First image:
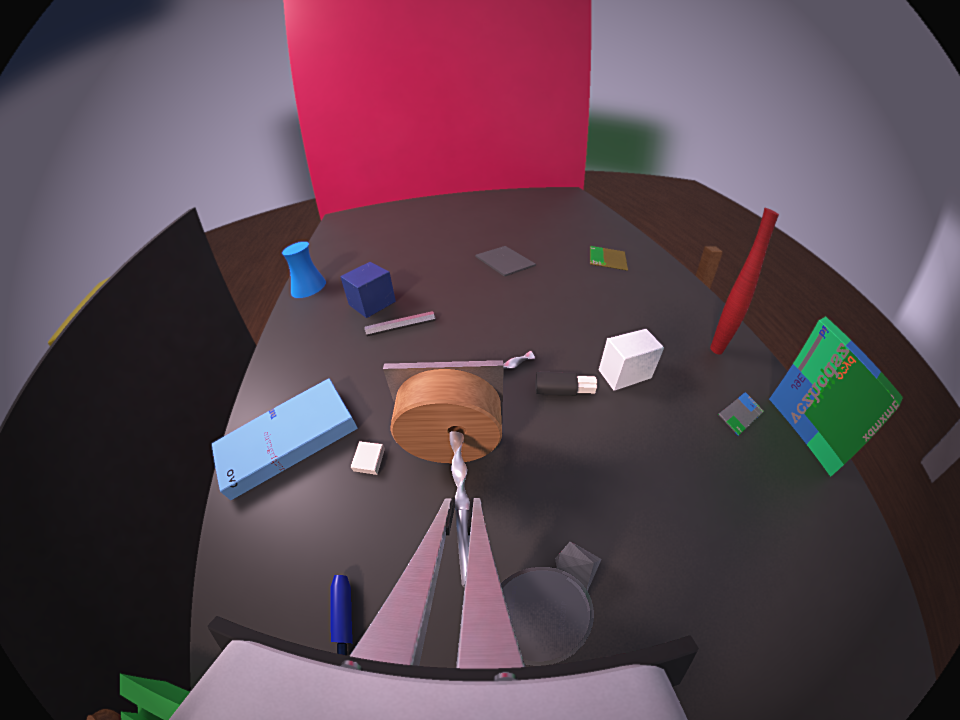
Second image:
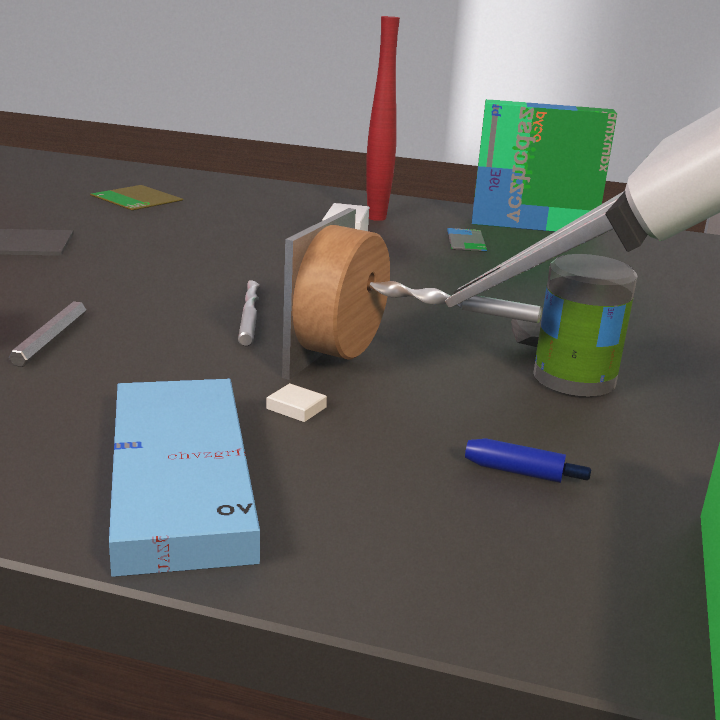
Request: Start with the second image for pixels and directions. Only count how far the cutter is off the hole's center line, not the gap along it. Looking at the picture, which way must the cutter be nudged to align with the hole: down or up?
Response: Up
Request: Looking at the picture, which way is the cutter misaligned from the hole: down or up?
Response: Down
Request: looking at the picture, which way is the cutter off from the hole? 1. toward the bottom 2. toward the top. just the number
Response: 1
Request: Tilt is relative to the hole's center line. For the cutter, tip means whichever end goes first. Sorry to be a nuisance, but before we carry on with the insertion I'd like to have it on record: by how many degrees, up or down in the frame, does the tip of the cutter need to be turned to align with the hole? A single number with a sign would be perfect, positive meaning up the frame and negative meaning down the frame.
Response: +2°
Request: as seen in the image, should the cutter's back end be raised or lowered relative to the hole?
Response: it should be lowered.
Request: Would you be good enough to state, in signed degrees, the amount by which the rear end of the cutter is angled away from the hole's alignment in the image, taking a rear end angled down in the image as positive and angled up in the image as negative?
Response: -2°
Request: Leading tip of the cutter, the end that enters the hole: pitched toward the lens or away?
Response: Toward the lens
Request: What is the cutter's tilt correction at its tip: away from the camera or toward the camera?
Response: The tip needs 6° away from the camera.
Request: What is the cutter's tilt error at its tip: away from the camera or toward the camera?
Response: The tip is off by 6° toward the camera.
